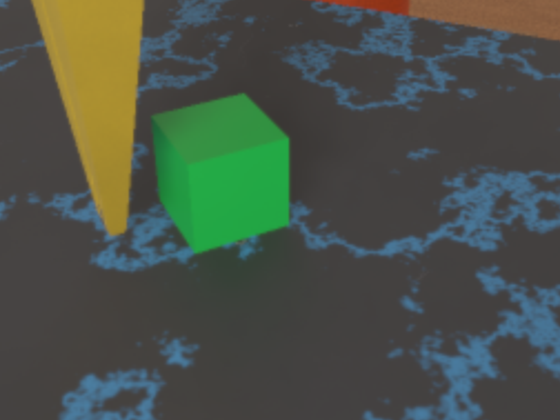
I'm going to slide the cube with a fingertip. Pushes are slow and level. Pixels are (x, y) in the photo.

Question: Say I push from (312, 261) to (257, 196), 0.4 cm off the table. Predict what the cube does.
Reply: It slides, and turns counterclockwise by about 35° (seen from above).
